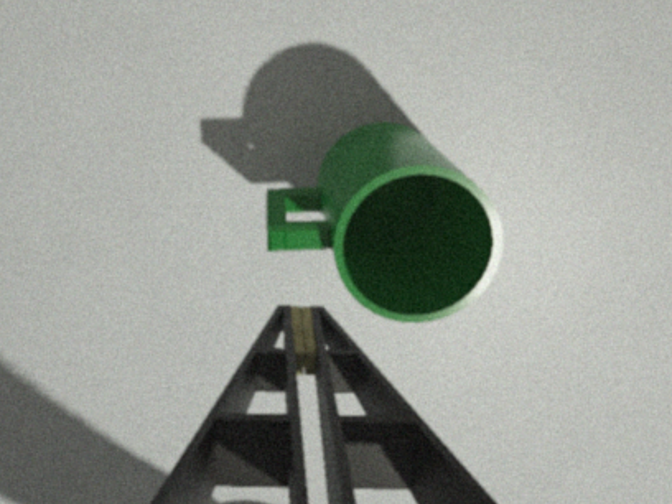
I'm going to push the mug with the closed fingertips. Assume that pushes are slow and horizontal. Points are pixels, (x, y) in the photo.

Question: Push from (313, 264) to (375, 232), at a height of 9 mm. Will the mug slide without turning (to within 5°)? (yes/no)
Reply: no
